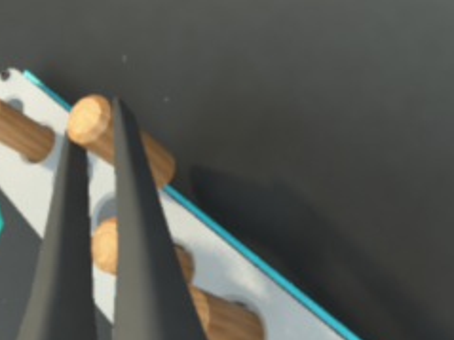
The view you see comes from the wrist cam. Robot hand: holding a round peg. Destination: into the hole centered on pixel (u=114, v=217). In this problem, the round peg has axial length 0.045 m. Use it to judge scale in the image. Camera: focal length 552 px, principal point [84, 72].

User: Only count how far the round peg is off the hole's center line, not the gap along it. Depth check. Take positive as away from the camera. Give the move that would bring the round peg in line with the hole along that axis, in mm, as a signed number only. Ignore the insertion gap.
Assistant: +9

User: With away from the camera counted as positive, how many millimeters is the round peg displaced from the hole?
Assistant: -9 mm

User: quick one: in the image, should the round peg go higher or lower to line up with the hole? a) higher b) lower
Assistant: b

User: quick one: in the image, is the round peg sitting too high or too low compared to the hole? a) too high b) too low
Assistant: a

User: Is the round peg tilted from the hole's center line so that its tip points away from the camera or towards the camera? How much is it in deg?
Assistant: Away, 1 deg
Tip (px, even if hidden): [157, 170]
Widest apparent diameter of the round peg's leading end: 32 px
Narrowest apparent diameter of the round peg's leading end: 27 px
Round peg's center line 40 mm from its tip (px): [93, 122]
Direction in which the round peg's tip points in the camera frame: [0.55, 0.47, 0.69]
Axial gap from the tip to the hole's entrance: 3 mm
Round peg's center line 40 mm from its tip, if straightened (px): [89, 123]
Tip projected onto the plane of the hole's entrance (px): [162, 174]
